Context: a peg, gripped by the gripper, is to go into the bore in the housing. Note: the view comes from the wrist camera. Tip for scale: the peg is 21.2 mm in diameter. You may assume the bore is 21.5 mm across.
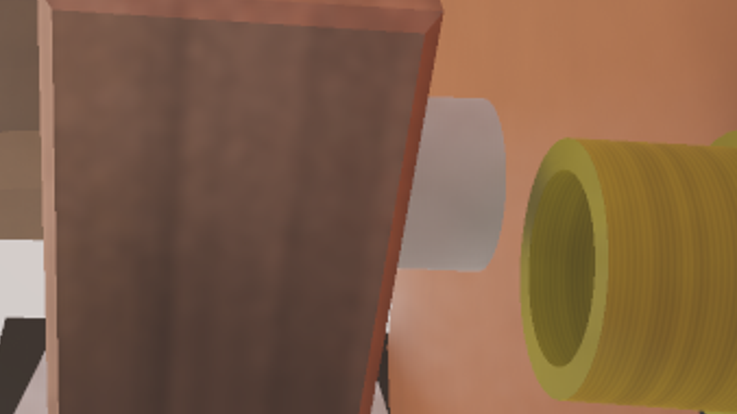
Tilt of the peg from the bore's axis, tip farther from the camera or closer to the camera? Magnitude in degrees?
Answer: 2.2 deg farther
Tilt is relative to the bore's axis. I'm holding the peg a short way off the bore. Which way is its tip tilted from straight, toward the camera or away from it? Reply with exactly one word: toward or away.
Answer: away
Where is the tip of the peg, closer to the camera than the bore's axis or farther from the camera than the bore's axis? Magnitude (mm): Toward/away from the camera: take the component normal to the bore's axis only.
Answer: 15 mm farther
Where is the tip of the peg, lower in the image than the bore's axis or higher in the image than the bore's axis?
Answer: Higher
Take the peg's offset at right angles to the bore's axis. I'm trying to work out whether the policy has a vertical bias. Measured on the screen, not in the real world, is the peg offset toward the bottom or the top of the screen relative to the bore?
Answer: Top
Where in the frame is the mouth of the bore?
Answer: (558, 267)
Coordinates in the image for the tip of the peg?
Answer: (478, 184)
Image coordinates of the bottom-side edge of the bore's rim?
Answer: (554, 366)
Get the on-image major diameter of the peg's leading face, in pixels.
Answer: 172
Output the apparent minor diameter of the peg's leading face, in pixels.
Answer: 52
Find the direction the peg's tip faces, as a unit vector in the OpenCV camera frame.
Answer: [1.00, 0.03, -0.02]
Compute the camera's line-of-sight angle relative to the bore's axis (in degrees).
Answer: 71.9
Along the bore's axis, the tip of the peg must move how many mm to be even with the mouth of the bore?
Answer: 5 mm
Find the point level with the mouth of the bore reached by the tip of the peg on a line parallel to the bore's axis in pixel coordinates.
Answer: (523, 187)
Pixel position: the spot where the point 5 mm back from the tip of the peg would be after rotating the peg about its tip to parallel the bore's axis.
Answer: (436, 182)
